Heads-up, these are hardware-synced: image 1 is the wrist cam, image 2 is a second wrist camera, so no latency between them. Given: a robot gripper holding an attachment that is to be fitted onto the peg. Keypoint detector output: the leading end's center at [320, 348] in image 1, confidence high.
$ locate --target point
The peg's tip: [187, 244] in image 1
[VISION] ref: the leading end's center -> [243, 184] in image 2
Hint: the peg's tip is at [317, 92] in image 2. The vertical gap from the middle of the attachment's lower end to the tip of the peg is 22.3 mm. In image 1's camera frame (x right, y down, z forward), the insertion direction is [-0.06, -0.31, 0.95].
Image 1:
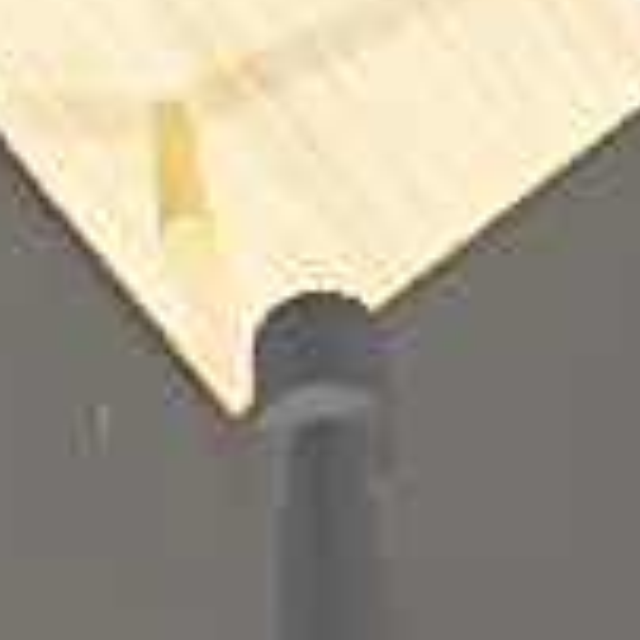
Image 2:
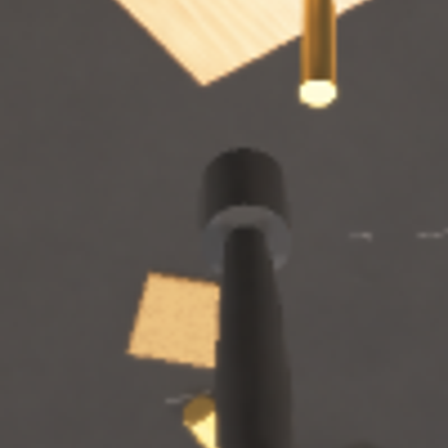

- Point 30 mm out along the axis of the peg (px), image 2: [316, 249]
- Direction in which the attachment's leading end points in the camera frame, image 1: [0.00, -0.56, 0.83]
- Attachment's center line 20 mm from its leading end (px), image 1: [327, 490]
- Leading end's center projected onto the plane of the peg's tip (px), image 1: [298, 281]
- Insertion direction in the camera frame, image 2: [0.06, -0.77, 0.64]
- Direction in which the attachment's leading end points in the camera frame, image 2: [0.00, -0.56, 0.83]
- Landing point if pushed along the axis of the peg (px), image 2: [249, 71]
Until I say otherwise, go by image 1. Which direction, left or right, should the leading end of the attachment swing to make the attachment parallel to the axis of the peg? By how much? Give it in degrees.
3 degrees left
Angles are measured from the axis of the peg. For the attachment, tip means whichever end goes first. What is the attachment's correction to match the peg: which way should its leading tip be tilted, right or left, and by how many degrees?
Left, 3 degrees
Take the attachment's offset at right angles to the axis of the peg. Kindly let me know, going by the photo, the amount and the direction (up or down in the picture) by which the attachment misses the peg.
Down, 3.6 mm
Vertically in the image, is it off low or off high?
Low
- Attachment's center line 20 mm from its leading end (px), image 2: [247, 269]
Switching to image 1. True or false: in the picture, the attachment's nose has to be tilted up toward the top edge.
False
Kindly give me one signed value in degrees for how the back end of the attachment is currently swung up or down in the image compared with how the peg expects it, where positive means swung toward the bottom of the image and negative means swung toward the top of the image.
+16°
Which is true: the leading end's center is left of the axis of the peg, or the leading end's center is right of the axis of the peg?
Right
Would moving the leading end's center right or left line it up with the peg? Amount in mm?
10.1 mm left
